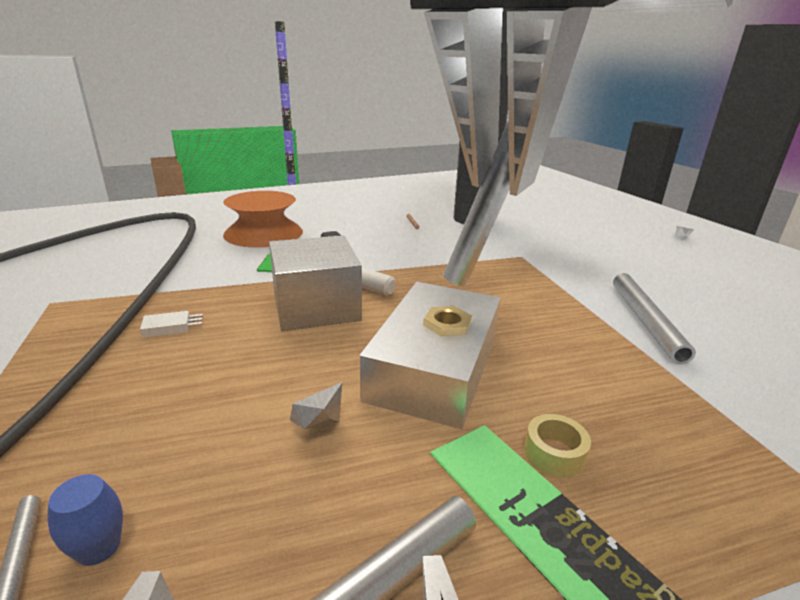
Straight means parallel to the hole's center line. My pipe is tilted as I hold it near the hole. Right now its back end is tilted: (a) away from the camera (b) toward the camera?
a

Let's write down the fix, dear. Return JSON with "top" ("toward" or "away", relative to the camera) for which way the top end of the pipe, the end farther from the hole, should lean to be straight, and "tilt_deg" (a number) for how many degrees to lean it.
{"top": "toward", "tilt_deg": 4}

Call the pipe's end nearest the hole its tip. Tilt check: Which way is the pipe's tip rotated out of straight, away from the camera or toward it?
The tip is rotated 4° toward the camera.

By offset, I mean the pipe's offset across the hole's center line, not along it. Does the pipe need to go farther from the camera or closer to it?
Closer to the camera, by 10.9 mm.

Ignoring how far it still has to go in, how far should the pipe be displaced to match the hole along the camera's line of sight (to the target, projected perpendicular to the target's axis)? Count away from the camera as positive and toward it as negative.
-10.9 mm

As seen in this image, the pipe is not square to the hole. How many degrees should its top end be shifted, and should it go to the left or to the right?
17 degrees, to the left

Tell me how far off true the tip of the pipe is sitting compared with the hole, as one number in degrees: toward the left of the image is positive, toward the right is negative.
17°

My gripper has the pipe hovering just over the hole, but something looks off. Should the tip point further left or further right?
Further right.

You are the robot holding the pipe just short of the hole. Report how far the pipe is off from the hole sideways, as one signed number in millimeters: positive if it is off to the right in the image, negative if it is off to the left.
+1.9 mm
